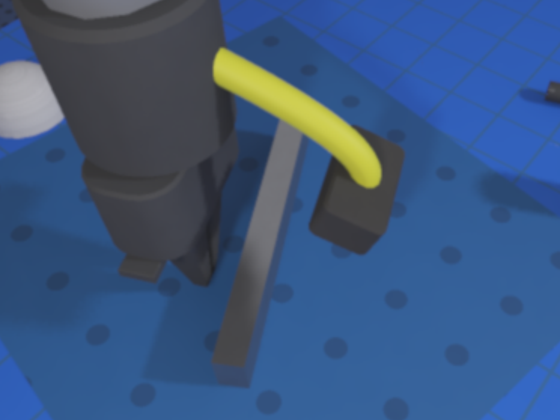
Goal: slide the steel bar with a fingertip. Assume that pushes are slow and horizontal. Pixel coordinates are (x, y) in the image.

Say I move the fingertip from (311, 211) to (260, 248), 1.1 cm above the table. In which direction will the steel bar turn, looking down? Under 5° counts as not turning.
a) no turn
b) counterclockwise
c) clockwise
a
